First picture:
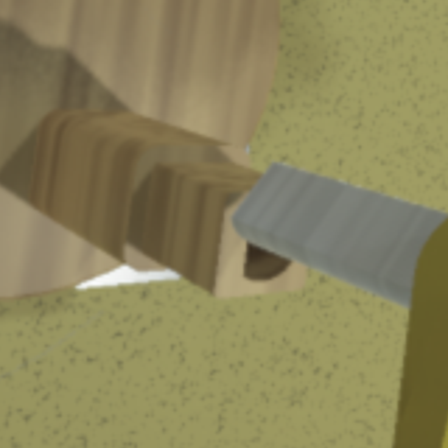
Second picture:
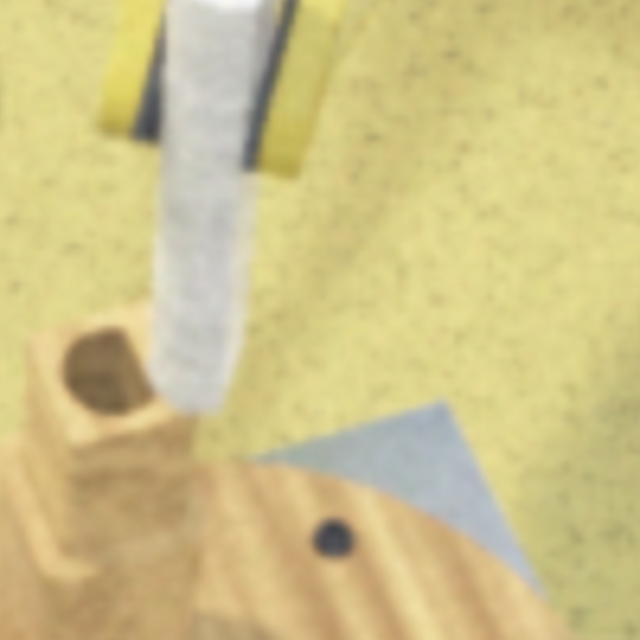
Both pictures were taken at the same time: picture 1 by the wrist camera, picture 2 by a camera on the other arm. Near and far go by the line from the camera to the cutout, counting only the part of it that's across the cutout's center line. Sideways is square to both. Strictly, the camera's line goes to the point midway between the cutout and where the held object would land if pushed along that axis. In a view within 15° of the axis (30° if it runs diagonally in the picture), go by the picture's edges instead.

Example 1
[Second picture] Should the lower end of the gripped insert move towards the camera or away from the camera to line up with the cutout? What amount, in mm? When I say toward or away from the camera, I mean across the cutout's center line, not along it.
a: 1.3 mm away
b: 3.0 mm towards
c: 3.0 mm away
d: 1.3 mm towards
c

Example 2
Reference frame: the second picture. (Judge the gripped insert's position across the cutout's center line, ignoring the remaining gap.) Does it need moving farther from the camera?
Yes.

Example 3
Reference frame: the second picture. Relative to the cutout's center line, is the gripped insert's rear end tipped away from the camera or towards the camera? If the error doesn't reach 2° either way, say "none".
none

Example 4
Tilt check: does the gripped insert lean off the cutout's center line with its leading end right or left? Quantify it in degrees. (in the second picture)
Right, 2°

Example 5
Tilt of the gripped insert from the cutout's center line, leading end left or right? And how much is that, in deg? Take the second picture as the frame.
Right, 2°

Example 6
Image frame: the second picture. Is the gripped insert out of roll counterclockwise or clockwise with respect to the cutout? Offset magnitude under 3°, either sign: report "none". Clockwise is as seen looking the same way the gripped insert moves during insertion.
Clockwise

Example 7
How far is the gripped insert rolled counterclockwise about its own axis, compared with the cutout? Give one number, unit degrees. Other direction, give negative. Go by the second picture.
-37

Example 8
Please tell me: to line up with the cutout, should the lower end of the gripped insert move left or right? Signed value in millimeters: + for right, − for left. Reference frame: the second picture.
-6.9

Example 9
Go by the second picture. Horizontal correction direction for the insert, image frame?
left
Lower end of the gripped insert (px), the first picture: [266, 202]
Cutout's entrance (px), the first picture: [267, 242]
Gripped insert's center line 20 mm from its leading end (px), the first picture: [390, 246]
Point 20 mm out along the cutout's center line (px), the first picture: [373, 290]
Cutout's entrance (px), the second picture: [113, 371]
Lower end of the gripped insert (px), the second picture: [201, 368]
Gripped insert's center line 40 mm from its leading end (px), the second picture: [226, 61]
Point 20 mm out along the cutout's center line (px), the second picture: [127, 229]
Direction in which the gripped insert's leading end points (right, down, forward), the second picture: [0.06, 0.49, 0.87]
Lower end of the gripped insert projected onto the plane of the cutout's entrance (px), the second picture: [195, 413]
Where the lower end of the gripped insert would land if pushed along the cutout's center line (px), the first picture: [234, 189]

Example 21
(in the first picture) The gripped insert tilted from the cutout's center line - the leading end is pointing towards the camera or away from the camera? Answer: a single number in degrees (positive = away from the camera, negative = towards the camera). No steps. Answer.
-2

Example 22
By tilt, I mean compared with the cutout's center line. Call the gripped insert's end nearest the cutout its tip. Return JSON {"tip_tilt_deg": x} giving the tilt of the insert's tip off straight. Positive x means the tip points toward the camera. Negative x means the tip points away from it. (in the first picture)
{"tip_tilt_deg": 2}
